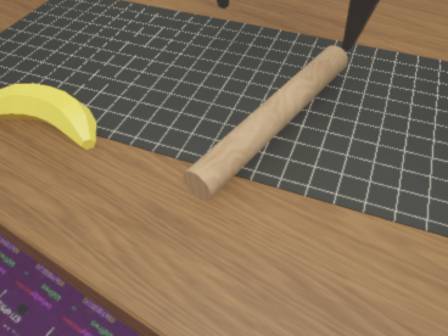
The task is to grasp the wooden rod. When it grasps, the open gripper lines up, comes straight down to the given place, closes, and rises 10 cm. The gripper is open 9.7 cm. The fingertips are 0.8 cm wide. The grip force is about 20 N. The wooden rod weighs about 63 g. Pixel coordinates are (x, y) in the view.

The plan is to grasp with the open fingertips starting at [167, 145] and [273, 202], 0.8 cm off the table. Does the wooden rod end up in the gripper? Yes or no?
Yes
